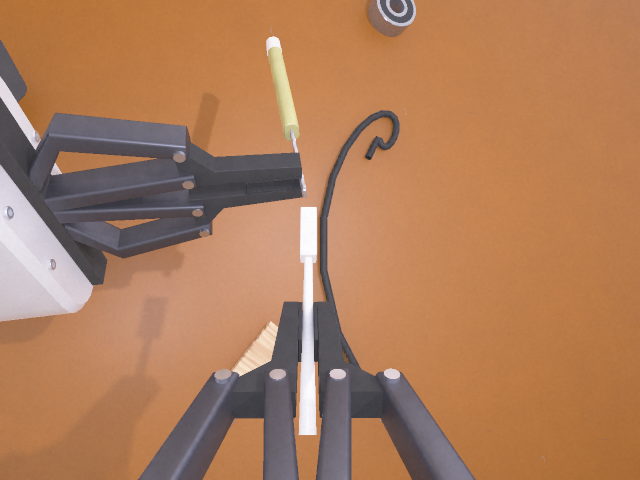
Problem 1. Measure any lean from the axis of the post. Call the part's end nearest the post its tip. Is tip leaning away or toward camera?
toward

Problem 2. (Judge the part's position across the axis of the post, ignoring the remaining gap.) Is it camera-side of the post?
Yes.

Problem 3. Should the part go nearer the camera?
No

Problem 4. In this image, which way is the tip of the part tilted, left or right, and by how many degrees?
Right, 11 degrees

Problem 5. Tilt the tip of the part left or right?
Left
